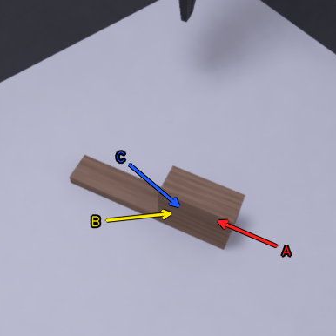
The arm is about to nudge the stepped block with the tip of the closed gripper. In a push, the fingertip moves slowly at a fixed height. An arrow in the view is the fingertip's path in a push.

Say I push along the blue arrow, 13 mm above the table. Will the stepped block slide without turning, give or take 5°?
Yes.
